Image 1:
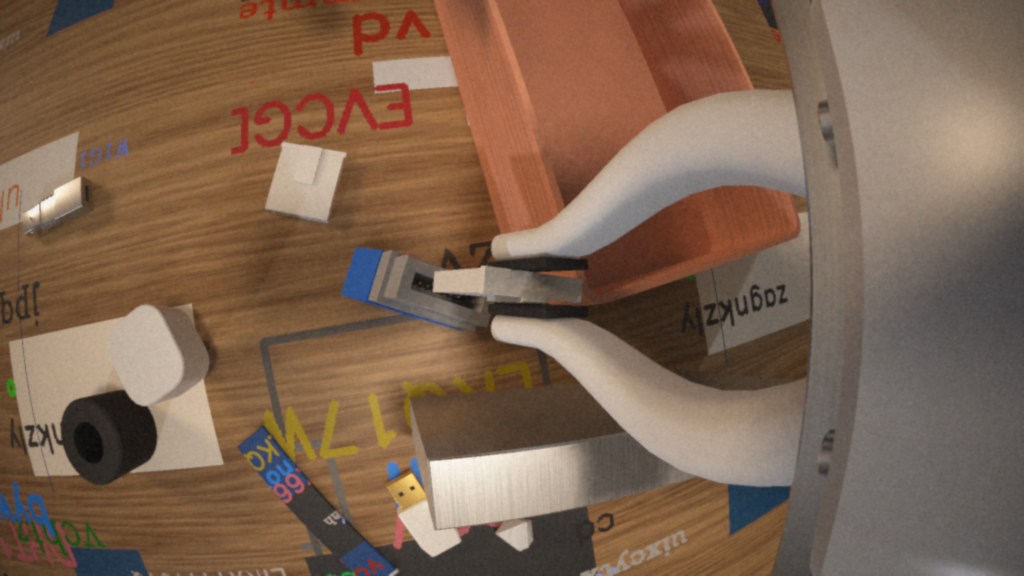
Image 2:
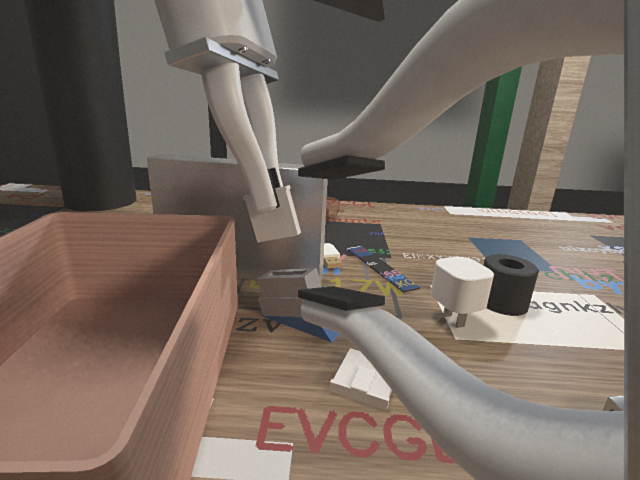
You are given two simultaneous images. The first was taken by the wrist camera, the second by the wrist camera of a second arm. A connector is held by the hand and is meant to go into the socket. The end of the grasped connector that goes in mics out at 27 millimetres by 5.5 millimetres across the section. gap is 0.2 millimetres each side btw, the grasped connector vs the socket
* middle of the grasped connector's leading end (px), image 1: [476, 286]
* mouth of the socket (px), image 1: [449, 292]
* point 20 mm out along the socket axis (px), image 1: [477, 293]
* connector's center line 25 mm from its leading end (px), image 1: [526, 285]
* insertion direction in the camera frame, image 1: [-0.54, 0.00, 0.84]
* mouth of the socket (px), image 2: [286, 273]
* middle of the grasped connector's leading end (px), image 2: [279, 237]
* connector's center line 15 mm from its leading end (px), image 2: [272, 214]
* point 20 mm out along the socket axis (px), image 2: [278, 242]
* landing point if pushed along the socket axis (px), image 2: [288, 273]
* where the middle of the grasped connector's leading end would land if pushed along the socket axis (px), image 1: [443, 286]
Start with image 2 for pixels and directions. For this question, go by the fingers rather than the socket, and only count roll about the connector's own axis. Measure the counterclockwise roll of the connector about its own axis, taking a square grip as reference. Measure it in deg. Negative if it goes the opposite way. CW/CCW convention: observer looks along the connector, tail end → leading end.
-5.1
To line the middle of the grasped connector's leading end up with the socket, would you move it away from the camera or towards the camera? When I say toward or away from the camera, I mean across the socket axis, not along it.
away
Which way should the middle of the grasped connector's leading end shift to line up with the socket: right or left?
left
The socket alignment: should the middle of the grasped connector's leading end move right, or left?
left
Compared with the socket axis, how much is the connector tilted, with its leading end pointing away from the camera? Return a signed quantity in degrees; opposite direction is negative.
-0.4
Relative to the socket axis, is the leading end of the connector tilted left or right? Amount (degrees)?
right, 1.2 degrees
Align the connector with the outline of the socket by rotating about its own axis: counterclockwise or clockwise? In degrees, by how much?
clockwise, 12.6 degrees
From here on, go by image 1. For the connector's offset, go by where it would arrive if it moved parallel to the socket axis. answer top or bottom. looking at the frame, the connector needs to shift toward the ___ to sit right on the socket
bottom
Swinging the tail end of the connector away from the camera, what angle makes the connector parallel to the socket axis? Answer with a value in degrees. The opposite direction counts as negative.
-1.2
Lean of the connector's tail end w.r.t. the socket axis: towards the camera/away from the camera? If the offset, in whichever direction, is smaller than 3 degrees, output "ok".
ok
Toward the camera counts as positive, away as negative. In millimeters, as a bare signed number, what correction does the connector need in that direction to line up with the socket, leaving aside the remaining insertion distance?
-2.1
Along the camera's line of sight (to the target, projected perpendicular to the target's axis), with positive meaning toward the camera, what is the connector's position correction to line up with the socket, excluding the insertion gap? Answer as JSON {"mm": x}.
{"mm": -2.1}
